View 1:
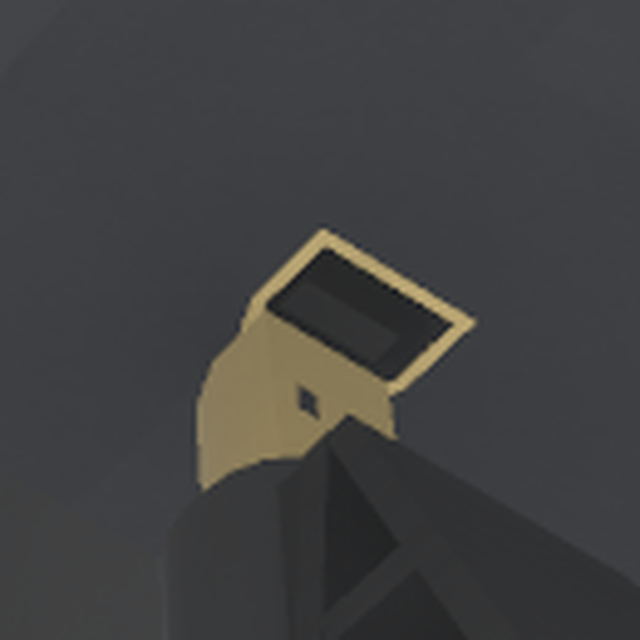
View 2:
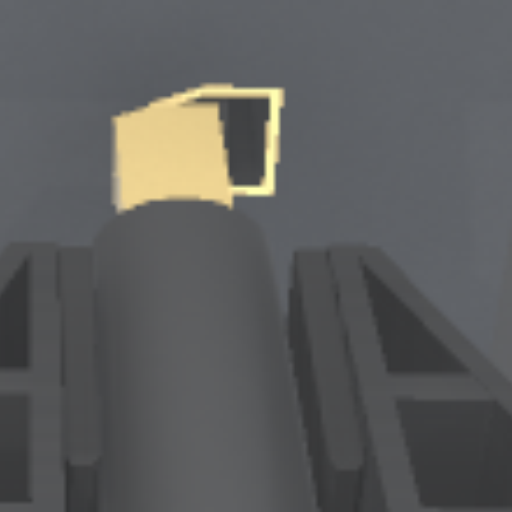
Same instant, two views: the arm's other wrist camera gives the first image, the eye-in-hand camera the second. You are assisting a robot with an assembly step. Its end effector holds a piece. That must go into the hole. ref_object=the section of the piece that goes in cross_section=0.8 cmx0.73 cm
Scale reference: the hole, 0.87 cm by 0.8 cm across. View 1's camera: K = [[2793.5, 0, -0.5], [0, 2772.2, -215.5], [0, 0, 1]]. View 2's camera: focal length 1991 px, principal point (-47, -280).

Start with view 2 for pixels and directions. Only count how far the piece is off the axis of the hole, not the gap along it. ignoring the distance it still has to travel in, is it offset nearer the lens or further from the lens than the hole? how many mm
nearer the lens, 1.6 mm

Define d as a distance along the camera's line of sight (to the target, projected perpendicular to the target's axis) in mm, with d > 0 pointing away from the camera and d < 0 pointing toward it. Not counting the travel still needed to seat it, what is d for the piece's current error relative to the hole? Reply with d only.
-1.6

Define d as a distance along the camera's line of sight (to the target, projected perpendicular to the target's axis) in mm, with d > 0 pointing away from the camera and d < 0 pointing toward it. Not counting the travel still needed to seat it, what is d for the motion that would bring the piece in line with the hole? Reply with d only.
1.6

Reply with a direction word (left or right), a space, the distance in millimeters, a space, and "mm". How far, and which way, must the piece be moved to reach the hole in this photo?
right 3.5 mm
